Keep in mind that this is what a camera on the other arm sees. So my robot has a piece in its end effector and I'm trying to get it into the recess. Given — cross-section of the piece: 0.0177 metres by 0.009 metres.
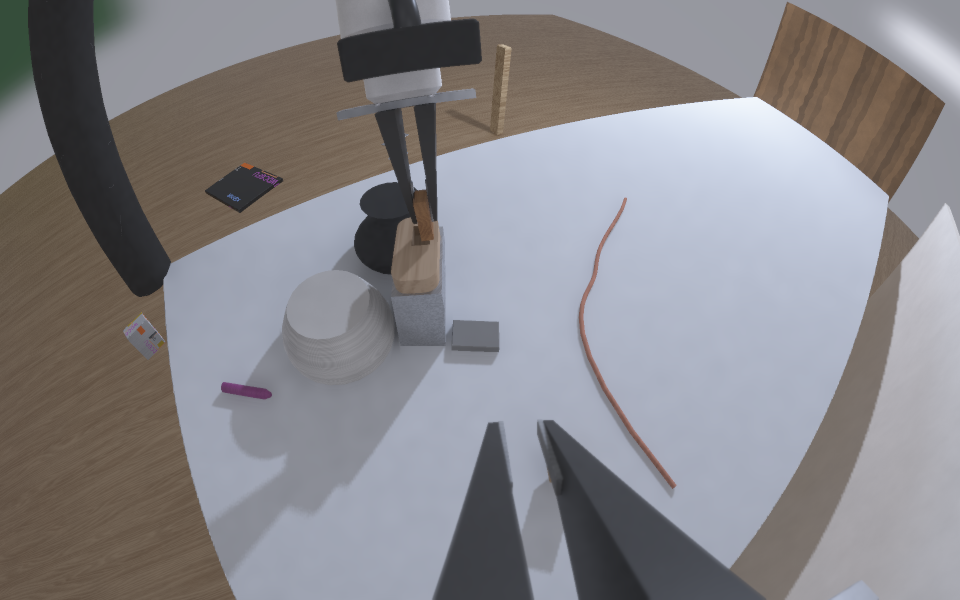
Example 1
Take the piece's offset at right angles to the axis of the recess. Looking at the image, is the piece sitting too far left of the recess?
No
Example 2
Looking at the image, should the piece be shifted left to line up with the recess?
Yes
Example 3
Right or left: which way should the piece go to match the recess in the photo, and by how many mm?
Left, 5.1 mm
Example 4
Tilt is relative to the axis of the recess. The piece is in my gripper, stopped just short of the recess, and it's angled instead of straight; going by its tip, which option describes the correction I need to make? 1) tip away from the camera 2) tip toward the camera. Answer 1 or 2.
1
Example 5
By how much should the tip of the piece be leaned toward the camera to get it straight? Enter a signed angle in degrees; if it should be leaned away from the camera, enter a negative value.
-3.3°
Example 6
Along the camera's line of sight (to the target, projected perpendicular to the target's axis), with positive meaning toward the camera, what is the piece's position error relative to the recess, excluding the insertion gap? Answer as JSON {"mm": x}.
{"mm": 2.3}
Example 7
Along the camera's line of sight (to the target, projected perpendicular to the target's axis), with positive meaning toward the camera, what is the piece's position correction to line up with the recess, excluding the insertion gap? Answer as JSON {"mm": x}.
{"mm": -2.3}
